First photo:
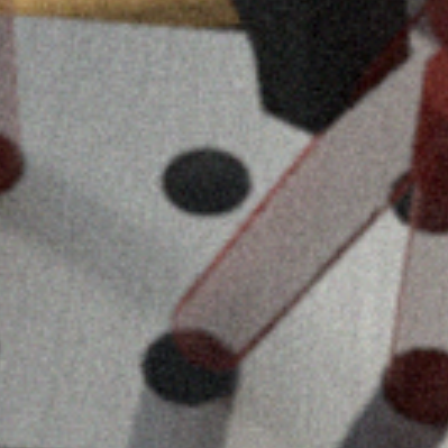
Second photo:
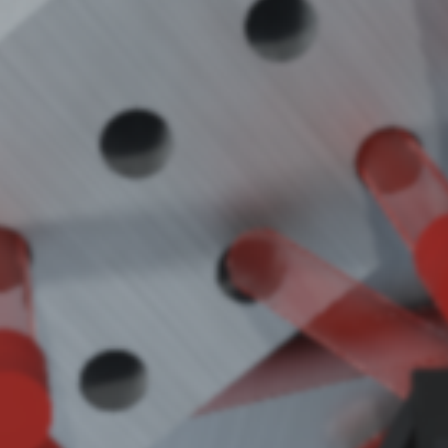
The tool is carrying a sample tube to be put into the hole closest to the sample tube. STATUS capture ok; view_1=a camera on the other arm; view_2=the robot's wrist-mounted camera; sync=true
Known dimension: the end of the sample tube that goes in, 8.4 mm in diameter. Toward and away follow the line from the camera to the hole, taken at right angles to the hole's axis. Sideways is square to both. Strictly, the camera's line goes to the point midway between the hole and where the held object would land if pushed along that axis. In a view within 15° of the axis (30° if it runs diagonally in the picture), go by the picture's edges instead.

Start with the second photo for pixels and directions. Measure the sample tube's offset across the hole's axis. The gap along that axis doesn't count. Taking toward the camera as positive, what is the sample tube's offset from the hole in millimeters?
2.9 mm
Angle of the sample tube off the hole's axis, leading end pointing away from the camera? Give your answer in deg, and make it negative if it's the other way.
-9
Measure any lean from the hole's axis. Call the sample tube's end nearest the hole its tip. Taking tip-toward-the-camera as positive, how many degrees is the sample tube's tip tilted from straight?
9 degrees
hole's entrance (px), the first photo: (188, 367)
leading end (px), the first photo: (210, 331)
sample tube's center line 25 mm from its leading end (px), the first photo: (298, 232)
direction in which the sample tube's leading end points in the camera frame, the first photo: [-0.31, 0.28, 0.91]
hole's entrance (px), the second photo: (250, 271)
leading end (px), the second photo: (253, 257)
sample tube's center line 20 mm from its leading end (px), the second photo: (341, 312)
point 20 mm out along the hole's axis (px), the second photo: (277, 336)
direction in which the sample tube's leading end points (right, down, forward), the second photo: [-0.55, -0.34, 0.76]
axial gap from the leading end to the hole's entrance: 2.6 mm
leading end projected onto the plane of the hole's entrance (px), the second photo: (250, 249)
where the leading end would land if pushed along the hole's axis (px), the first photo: (210, 347)
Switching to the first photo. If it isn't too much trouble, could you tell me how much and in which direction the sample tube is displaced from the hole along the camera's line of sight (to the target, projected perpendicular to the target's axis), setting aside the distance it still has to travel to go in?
2.4 mm away from the camera
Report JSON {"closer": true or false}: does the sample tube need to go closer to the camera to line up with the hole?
{"closer": true}
